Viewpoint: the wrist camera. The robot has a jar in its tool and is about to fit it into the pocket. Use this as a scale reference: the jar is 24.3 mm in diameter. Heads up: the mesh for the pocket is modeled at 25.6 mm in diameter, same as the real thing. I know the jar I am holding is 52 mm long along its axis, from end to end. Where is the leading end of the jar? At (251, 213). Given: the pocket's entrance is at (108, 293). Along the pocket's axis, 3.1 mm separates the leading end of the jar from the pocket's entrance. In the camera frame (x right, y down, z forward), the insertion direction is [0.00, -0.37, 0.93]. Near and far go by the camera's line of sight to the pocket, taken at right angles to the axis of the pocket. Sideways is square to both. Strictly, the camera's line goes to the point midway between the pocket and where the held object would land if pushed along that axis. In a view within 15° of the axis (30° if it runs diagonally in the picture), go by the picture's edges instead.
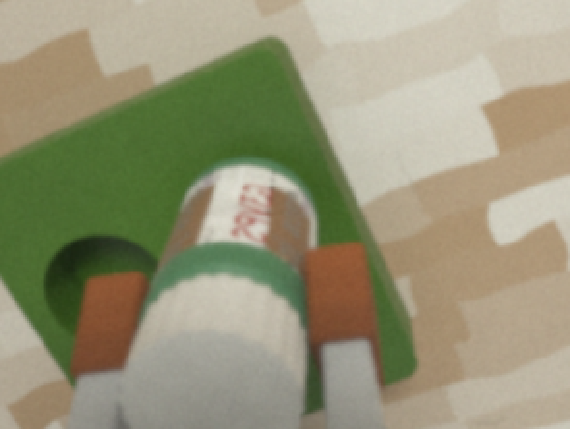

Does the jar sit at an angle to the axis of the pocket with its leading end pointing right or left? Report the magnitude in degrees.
Left, 4 degrees

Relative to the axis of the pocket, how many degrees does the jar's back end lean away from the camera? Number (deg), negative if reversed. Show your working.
If it were straight, the jar would be seen about 22° from end-on
It's seen about 28° from end-on
Its back end leans 28 - 22 = 6° farther from the camera, so its leading end points closer to the camera
=> 6

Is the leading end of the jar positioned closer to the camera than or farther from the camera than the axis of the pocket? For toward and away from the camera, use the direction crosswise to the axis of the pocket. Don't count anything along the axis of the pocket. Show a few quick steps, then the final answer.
Leading end at (251, 213), pocket at (108, 293)
Gap along the axis ≈ 3.1 mm
Pushed straight in, it lands at (253, 207)
Its miss has a component of 140.4 px closer to the camera
Scale that way ≈ 4.63 px/mm
Offset = 140.4 / 4.63 = 30.3 mm
=> Closer

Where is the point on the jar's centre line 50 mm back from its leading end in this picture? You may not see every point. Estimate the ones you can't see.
(213, 395)

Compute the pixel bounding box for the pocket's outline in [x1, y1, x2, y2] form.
[44, 234, 172, 349]

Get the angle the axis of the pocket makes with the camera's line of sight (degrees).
32 degrees

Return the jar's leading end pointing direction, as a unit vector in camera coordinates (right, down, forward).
[-0.01, -0.48, 0.88]
